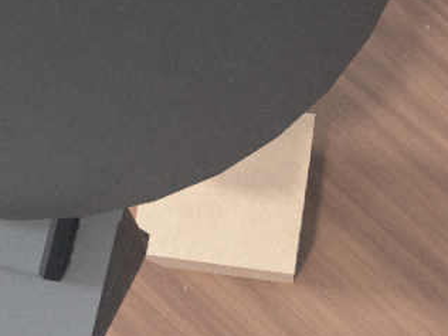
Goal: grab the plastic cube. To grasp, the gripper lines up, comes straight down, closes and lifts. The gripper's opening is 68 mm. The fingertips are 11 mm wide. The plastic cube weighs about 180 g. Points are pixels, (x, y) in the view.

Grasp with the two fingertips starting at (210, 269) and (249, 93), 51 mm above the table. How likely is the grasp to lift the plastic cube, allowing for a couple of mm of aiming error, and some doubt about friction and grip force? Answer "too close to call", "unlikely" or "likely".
too close to call
